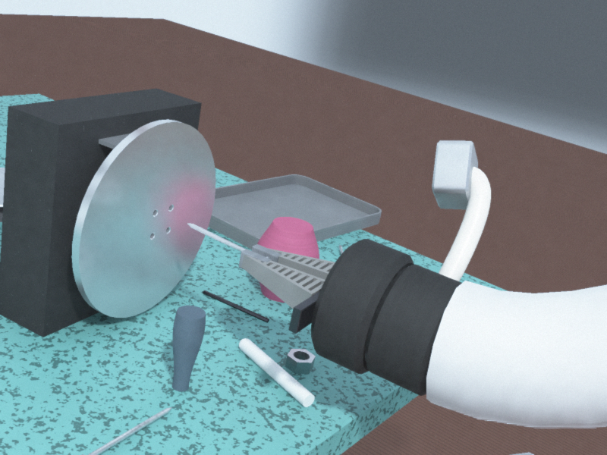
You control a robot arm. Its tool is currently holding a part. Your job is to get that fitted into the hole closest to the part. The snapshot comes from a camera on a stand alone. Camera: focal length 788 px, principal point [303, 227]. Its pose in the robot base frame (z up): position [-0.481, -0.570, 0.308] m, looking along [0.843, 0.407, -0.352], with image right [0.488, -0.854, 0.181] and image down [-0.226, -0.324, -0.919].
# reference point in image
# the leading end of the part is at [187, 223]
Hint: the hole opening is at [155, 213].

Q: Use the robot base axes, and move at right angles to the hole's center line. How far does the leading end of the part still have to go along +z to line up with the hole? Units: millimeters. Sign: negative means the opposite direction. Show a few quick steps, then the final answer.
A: Move toward the bottom of the picture ≈ 1.8 mm, along [-0.44, 0.00, -0.90]
Move to the far side ≈ 3.7 mm, along [0.90, 0.00, -0.44]
z: 1.8 × -0.9 + 3.7 × -0.44 = -3.2 mm
So: -3.2

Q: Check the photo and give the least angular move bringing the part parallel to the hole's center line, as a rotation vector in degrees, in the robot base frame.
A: [0, 0, 7]

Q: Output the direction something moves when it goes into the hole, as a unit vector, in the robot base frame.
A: [0.00, 1.00, 0.00]

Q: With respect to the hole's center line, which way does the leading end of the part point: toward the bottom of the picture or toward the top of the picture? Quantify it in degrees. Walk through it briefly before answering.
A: Leading end at [187, 223]
50 mm back along its center line: [238, 248]
If it were straight, that would be at [243, 246]
The difference has a component of 3.8 px toward the bottom of the picture
At about 1.42 px/mm, that's 3.8 / 1.42 = 2.7 mm
Its tail end leans asin(2.7 / 50) = 3° that way, so its leading end points toward the top of the picture
So: up, 3°

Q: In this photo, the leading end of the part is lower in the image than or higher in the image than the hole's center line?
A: higher

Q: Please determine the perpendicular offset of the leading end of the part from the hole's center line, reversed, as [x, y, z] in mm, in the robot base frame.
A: [2.5, 0.0, -3.3]

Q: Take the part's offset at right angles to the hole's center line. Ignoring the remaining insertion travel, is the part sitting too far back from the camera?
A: No.

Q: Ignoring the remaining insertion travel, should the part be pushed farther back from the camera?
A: Yes.

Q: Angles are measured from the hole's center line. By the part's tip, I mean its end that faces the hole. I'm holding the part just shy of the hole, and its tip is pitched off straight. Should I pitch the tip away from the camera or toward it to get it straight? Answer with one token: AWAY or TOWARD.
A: TOWARD

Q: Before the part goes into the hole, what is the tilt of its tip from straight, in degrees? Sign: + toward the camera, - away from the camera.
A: -6°
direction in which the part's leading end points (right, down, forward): [-0.79, -0.35, 0.51]
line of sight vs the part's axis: 52°
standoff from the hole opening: 31.9 mm
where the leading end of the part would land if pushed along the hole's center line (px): [153, 209]
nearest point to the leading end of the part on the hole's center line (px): [189, 226]
